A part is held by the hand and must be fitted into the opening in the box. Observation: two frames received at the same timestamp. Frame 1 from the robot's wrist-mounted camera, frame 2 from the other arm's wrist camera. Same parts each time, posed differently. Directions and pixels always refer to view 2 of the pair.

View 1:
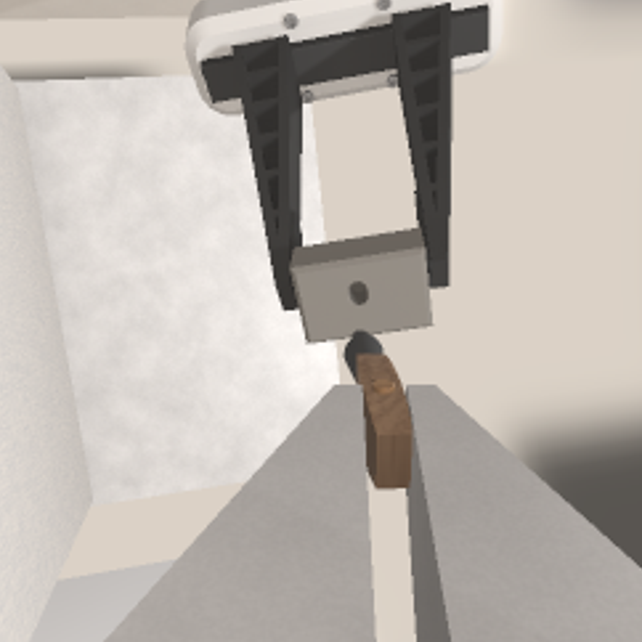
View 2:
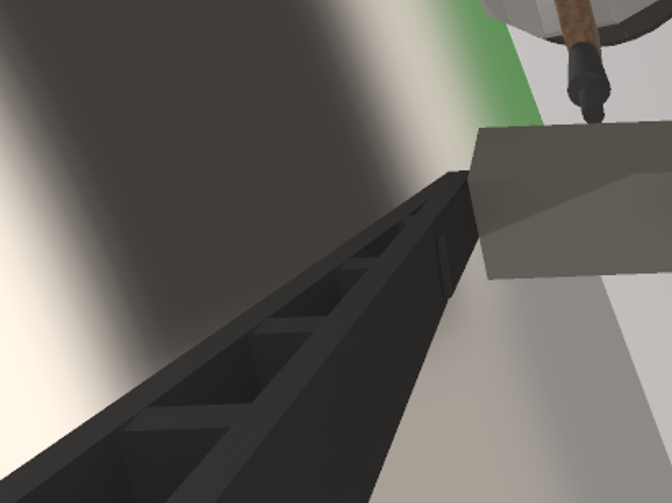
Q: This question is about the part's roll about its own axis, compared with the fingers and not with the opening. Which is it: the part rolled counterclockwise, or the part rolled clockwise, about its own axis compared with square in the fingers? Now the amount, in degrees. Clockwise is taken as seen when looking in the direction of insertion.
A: 0.1 deg counterclockwise
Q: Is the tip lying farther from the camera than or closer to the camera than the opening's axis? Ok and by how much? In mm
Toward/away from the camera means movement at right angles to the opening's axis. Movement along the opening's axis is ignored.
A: 3.2 mm farther
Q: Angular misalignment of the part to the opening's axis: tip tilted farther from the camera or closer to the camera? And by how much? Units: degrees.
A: 4.5 deg farther
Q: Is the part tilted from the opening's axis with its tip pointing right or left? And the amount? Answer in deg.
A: 7.3 deg right

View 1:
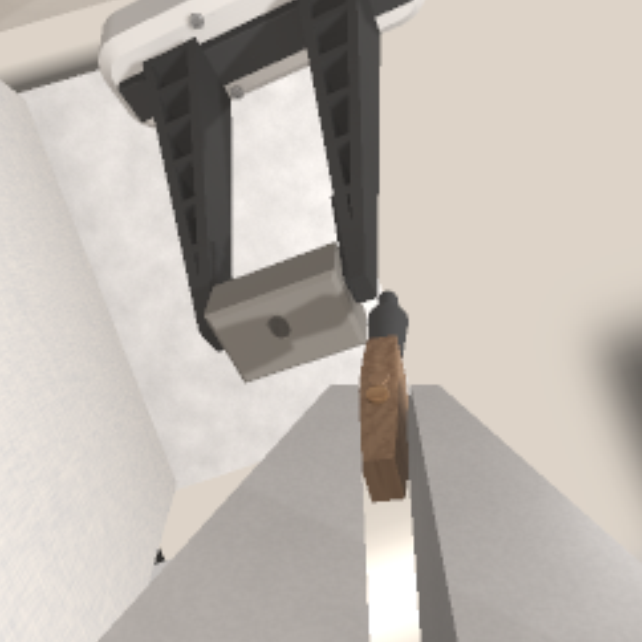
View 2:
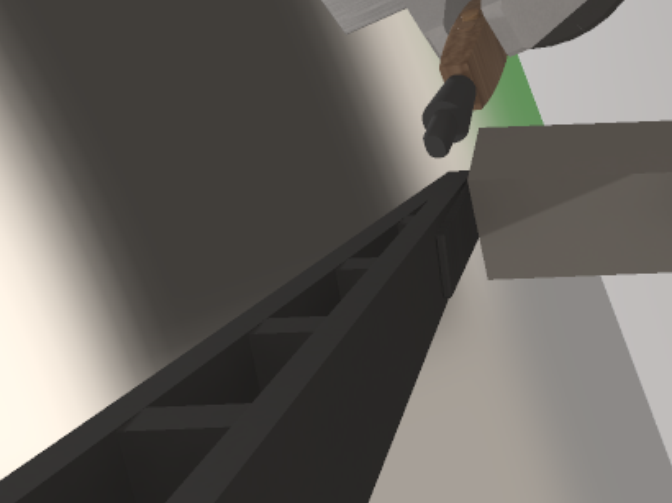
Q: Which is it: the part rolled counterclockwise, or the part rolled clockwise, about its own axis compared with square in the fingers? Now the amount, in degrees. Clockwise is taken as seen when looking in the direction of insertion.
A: 13.3 deg counterclockwise
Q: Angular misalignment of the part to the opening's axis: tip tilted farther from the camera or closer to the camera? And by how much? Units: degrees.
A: 1.1 deg closer
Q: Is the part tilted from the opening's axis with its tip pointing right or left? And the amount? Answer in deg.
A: 4.8 deg left

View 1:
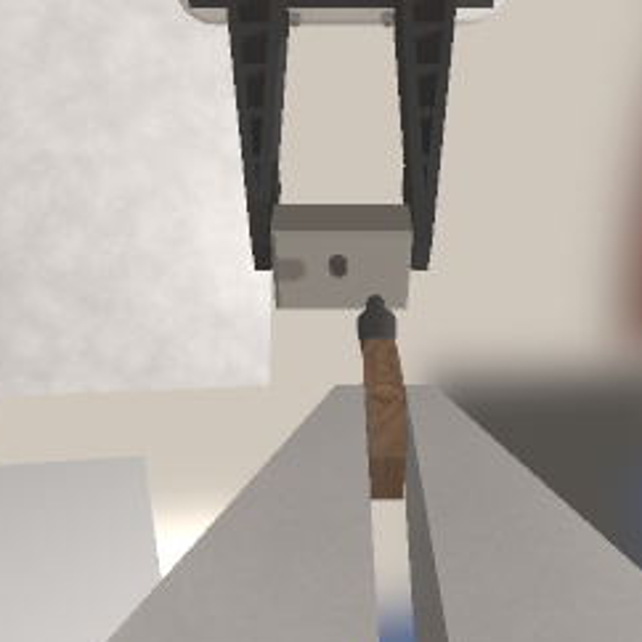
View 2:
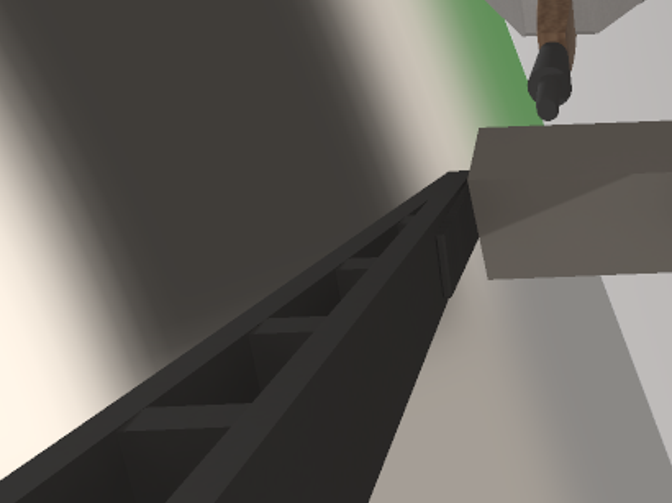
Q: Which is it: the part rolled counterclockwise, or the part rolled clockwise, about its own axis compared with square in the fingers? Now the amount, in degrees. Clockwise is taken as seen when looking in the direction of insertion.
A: 0.0 deg
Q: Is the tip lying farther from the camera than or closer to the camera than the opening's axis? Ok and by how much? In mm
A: 1.4 mm farther
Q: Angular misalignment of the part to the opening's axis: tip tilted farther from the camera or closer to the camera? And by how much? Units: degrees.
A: 0.2 deg closer
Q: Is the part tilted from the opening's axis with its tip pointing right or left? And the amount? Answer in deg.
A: 0.1 deg left

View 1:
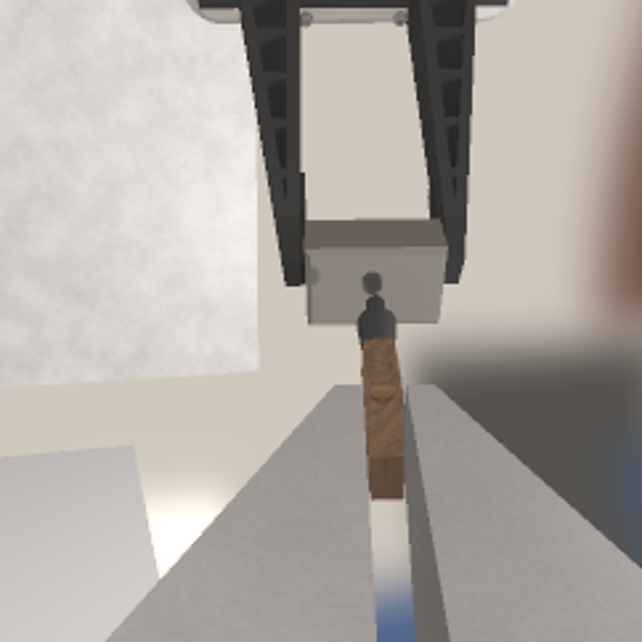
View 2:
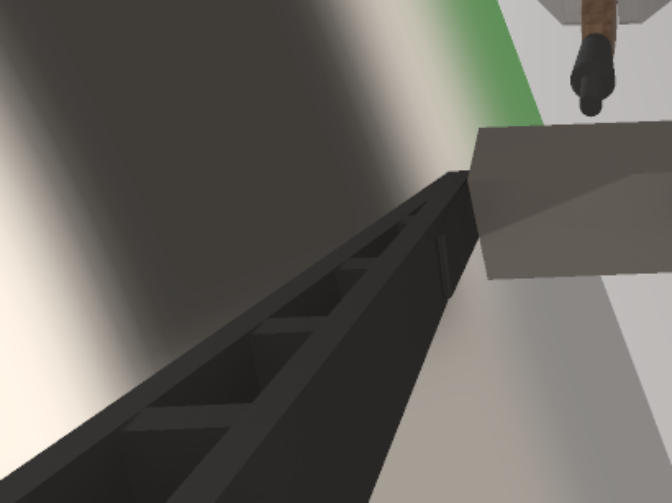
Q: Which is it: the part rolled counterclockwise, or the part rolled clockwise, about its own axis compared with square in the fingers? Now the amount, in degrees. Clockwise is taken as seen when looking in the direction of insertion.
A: 3.5 deg counterclockwise
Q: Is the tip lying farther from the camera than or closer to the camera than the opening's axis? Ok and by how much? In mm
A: 3.0 mm closer
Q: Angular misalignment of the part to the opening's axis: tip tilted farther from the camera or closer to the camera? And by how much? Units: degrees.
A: 1.7 deg farther
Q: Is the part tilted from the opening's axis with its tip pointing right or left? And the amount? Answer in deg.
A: 1.7 deg left

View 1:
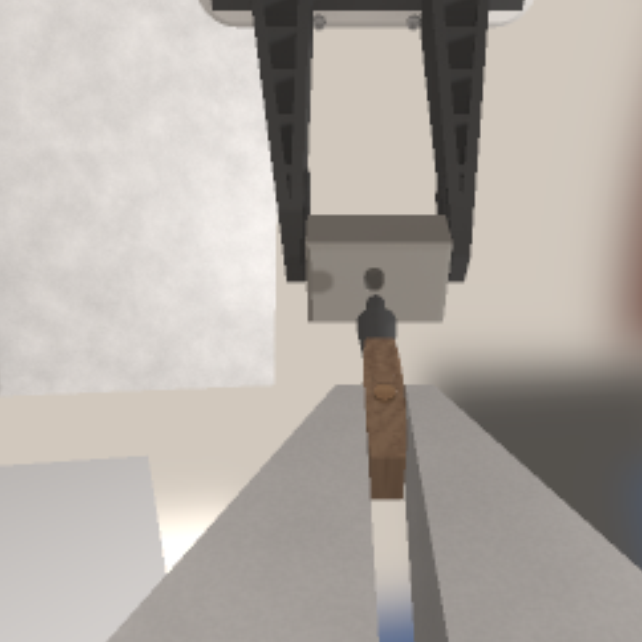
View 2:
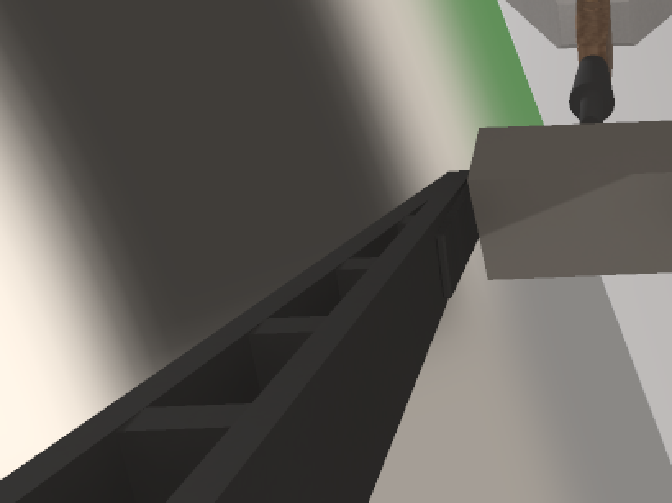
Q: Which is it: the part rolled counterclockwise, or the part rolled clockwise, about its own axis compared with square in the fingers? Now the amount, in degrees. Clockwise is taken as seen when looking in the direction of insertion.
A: 0.0 deg
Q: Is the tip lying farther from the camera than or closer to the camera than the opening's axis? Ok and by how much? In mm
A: 0.0 mm
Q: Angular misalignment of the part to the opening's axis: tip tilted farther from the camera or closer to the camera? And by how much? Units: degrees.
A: 0.0 deg
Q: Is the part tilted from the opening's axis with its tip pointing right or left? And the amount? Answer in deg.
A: 0.0 deg

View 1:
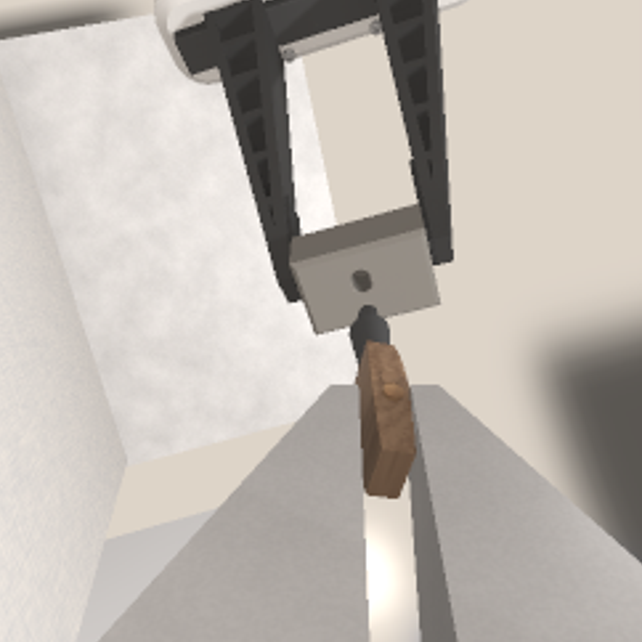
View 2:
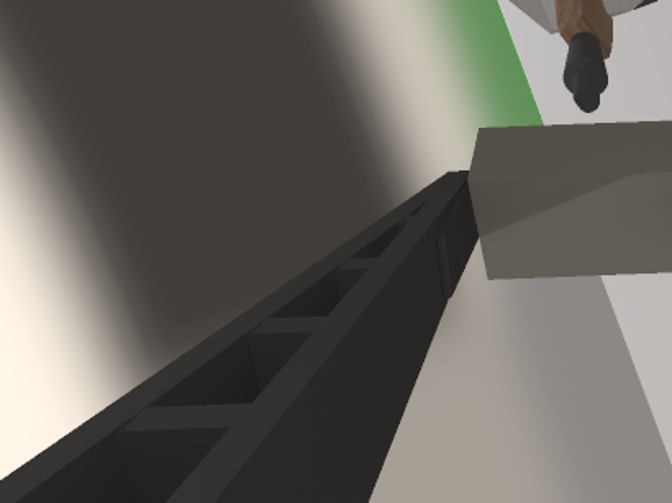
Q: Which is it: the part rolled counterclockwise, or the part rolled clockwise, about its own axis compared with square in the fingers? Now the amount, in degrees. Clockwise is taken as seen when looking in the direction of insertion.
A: 13.3 deg clockwise
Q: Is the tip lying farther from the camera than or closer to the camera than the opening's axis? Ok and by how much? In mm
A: 1.1 mm closer
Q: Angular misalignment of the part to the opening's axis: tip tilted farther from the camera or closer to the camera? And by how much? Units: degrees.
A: 1.7 deg farther
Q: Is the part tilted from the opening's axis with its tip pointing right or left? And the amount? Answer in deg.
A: 2.5 deg right
